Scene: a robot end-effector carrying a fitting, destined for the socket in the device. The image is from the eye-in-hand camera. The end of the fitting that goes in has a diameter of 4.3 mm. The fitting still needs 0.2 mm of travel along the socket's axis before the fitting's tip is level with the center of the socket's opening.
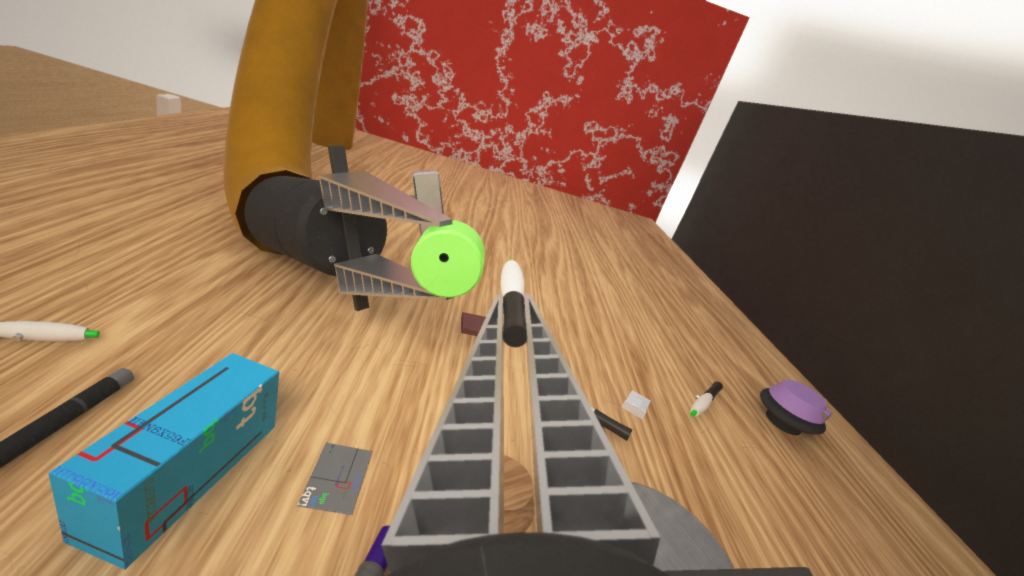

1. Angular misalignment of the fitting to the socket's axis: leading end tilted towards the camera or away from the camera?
Towards
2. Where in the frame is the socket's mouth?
(443, 257)
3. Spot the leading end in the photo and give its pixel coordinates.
(511, 263)
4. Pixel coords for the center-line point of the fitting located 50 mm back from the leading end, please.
(513, 306)
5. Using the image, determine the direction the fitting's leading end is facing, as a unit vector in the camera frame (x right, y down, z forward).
[-0.02, -0.42, 0.91]
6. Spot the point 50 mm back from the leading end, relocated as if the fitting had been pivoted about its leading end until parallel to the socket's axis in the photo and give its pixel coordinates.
(512, 303)
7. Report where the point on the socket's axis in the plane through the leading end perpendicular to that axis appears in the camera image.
(443, 257)
